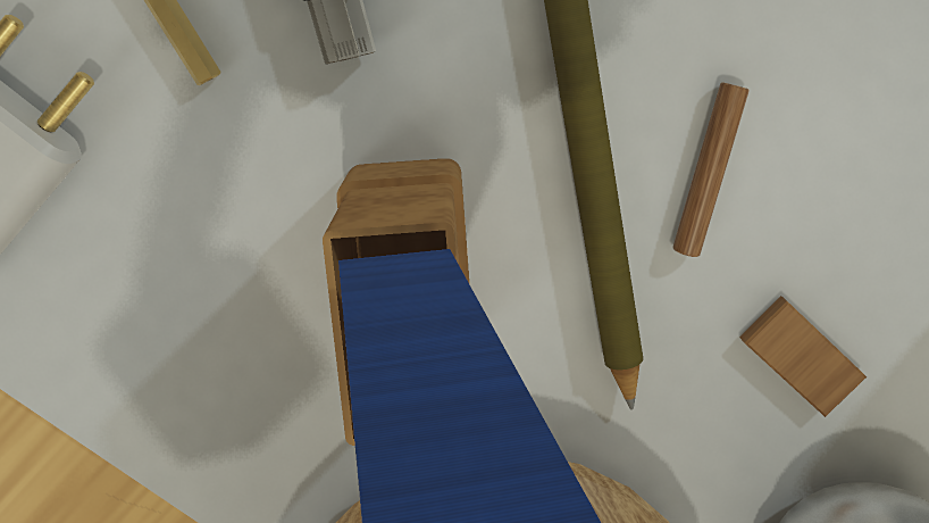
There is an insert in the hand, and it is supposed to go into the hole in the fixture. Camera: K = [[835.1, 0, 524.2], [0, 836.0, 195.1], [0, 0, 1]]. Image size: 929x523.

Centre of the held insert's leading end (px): [402, 357]
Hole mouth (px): [398, 337]
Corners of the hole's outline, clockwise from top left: [330, 238], [445, 229], [461, 428], [353, 438]
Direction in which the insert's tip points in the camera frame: [-0.24, -0.22, 0.95]
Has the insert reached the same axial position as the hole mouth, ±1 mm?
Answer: No
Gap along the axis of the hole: 6 mm
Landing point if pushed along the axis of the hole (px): [404, 343]
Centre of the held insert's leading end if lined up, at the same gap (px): [396, 350]
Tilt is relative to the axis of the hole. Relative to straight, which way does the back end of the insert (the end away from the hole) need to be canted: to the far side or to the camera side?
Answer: Far side
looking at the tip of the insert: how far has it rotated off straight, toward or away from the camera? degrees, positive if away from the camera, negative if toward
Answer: +2°
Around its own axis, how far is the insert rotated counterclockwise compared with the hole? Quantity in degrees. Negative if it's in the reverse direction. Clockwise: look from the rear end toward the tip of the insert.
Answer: -1
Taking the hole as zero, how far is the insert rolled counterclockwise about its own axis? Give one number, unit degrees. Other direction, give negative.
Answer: -1
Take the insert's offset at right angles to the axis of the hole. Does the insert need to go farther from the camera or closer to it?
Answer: Closer to the camera, by 1 mm.
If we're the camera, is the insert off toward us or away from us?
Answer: away from us
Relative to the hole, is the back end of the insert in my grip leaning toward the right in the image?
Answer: Yes
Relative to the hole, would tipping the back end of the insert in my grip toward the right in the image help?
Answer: No
